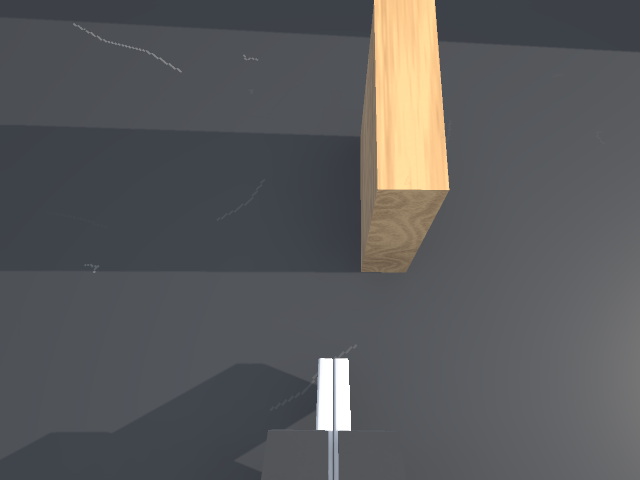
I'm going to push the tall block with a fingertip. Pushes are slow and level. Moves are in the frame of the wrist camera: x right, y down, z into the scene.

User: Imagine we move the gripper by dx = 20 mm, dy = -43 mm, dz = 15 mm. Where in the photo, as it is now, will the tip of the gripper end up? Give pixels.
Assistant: [394, 231]

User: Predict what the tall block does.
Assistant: It slides, and turns counterclockwise by about 5° (seen from above).
